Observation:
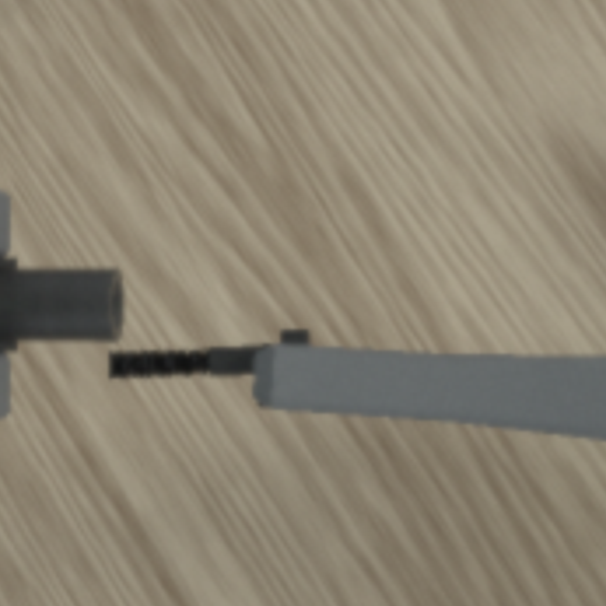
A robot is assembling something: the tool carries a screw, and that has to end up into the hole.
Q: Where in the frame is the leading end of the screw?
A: (109, 365)
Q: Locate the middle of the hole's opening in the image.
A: (117, 305)
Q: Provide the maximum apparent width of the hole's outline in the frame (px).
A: 37
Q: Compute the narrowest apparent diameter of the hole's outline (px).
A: 7
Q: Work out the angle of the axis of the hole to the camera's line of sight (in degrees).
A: 78.9
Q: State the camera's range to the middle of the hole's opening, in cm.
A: 16.5 cm
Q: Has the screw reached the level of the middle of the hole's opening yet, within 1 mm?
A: Yes
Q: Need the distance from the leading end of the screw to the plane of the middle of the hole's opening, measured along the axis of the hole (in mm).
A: 0.3
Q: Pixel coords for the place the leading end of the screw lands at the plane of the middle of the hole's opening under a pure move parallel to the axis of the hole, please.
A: (107, 365)
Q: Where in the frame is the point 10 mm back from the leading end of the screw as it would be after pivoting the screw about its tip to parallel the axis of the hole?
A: (210, 366)
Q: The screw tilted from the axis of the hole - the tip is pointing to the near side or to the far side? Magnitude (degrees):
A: Hard to tell from this view: somewhere between 14.0° to the near side and 15.0° to the far side. I'd look again from closer, or from another side.
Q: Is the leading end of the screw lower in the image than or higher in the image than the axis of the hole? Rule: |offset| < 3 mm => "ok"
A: Lower
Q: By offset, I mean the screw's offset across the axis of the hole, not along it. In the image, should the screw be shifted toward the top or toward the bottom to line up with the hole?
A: Toward the top
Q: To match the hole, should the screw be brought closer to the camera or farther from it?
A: Farther
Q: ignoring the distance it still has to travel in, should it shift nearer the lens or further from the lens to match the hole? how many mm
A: further from the lens, 5.2 mm
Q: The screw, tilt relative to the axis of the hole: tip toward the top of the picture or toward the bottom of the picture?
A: Down
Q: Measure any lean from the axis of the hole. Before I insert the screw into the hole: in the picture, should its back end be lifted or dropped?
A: Dropped
